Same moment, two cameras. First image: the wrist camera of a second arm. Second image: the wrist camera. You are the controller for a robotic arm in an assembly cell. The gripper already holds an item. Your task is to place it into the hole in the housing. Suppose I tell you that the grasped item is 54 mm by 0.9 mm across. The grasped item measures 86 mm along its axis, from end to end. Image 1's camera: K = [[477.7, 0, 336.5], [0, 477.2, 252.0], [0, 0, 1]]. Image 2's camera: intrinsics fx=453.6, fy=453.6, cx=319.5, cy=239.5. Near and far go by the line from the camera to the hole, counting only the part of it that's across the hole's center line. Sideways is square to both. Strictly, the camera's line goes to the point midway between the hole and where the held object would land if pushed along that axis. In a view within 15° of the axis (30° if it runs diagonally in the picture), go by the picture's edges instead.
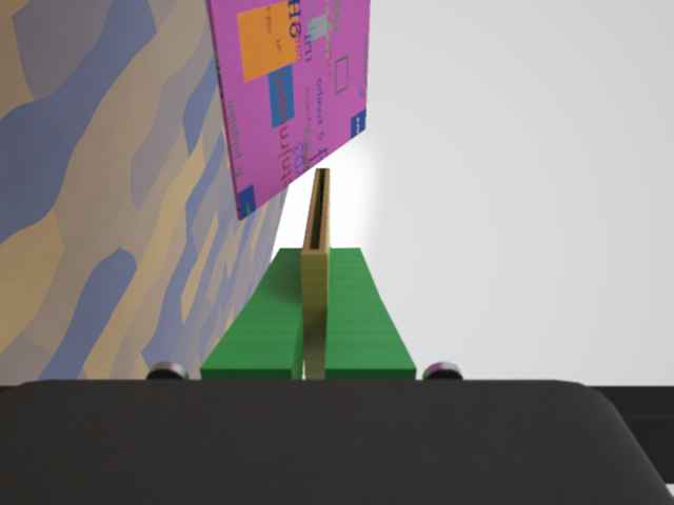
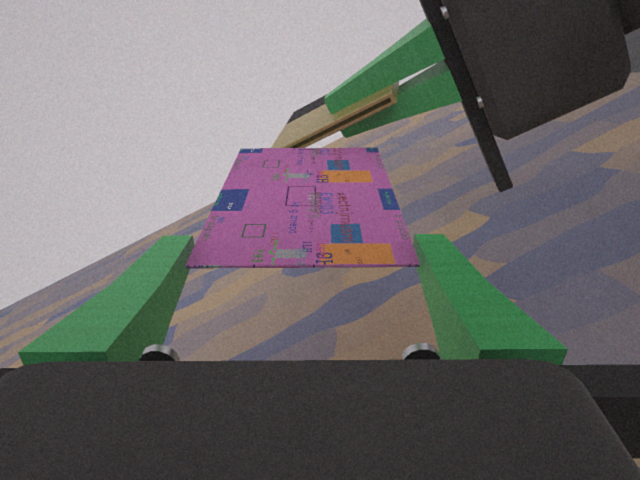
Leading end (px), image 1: (312, 167)
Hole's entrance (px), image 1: (319, 199)
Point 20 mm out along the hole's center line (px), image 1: (317, 107)
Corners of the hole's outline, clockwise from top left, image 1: (319, 169), (325, 169), (319, 247), (309, 247)
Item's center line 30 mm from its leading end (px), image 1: (307, 30)
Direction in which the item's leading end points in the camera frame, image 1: [0.00, 0.81, 0.59]
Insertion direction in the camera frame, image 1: [0.00, 0.91, 0.41]
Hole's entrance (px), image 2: (327, 130)
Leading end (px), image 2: (309, 148)
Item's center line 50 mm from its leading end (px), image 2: (306, 201)
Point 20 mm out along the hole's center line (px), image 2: (318, 151)
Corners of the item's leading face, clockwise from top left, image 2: (244, 148), (373, 147), (373, 149), (244, 150)
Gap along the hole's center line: 5 mm
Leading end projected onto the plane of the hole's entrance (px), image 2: (311, 143)
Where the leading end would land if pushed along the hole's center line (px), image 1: (312, 188)

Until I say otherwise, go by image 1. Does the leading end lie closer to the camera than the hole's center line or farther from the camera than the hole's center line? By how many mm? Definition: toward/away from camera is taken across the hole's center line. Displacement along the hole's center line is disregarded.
Farther, 9 mm

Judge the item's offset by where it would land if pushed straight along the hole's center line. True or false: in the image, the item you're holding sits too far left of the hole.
True

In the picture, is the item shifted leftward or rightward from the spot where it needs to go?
It's shifted leftward.

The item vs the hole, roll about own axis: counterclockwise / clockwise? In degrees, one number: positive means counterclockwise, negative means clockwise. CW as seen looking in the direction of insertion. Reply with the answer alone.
-30

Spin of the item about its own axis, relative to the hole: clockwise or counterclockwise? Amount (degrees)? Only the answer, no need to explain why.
Clockwise, 30°

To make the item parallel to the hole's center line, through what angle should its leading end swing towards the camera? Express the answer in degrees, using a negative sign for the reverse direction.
12

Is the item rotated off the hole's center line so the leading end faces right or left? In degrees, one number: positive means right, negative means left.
1
